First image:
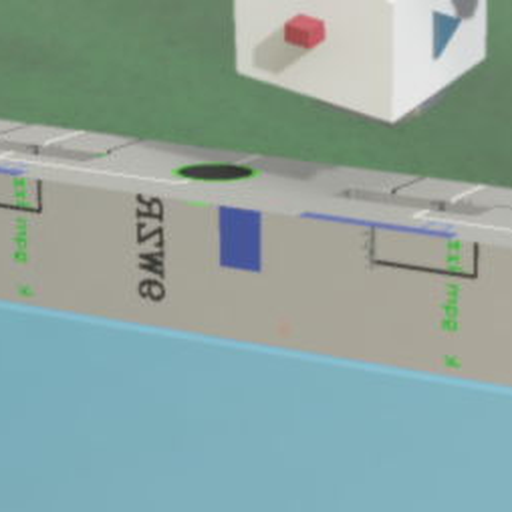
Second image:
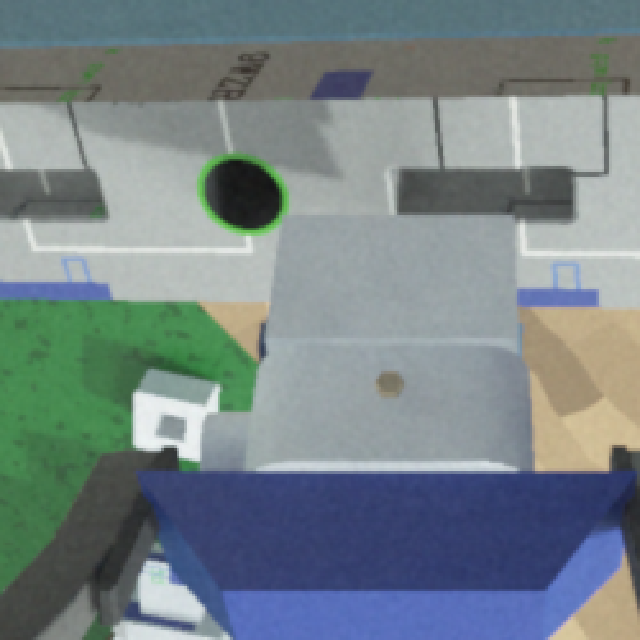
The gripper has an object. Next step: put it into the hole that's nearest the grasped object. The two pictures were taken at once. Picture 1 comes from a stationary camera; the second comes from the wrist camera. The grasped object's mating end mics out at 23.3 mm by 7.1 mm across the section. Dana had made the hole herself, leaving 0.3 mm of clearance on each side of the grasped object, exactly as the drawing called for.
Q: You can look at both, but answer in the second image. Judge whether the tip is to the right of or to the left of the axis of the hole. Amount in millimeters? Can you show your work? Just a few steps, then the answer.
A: Tip at (403, 240), hole at (481, 195)
Gap along the axis ≈ 11.8 mm
Pushed straight in, it lands at (420, 193)
Its miss has a component of 58.8 px to the left
Scale that way ≈ 7.64 px/mm
Offset = 58.8 / 7.64 = 7.7 mm
Answer: 7.7 mm left

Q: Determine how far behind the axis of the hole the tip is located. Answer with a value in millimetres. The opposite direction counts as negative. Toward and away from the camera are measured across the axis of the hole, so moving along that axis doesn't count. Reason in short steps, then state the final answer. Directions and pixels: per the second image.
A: The second image: tip at (403, 240), hole at (481, 195)
The first image: tip at (362, 111), hole at (410, 199)
Let g be the gap along the axis, d the offset away from the second image's camera, and s the offset to the right in the second image
s ≈ -7.7 mm
In the second image it looks 7.9 mm out along the axis: 0.51 g + 0.86 d + 0.04 s = 7.9
In the first image it looks 12.4 mm out along the axis: 0.97 g - 0.16 d - 0.17 s = 12.4
Solving: g = 11.8 mm, d = 2.5 mm
Answer: 2.5

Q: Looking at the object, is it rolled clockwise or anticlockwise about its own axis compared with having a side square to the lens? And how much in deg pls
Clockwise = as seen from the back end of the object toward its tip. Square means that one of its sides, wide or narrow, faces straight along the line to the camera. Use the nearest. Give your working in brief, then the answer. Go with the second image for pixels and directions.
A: Across its tip, its midline runs from (354, 240) to (452, 240)
Square to the camera, that would run from (354, 238) to (452, 242)
So it's rolled about 4° anticlockwise
Answer: 4 degrees anticlockwise

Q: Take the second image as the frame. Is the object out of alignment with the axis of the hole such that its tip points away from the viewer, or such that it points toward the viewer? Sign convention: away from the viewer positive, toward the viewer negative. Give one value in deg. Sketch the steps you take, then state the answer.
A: If it were straight, the object would be seen about 34° from end-on
It's seen about 47° from end-on
Its back end leans 47 - 34 = 13° away from the viewer, so its tip points toward the viewer
Answer: -13

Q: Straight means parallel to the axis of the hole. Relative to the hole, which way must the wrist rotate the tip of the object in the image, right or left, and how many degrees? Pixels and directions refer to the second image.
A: Right, 12 degrees

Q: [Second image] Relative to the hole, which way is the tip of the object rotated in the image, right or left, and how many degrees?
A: Left, 12 degrees

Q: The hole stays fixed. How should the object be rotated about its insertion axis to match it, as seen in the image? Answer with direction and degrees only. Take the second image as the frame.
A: counterclockwise 6 degrees

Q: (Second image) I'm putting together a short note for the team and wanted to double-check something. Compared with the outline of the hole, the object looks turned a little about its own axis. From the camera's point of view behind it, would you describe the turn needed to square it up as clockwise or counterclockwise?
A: Counterclockwise

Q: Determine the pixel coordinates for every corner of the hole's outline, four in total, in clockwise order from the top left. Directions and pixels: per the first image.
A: (324, 194), (349, 184), (497, 204), (473, 215)

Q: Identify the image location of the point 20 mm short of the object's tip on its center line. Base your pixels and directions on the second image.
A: (397, 369)

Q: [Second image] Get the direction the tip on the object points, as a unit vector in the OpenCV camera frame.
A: [0.00, -0.72, 0.69]

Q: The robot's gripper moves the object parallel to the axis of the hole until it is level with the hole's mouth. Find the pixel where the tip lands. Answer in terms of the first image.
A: (361, 192)

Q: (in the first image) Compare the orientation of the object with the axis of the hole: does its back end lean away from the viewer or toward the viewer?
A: toward

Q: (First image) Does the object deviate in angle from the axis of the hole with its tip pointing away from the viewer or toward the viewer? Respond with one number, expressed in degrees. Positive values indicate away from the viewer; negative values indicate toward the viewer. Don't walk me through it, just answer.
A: 17

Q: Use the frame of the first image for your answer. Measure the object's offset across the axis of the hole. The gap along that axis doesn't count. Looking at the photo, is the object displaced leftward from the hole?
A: Yes

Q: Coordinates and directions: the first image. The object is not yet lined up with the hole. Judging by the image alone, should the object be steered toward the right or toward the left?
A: Toward the right
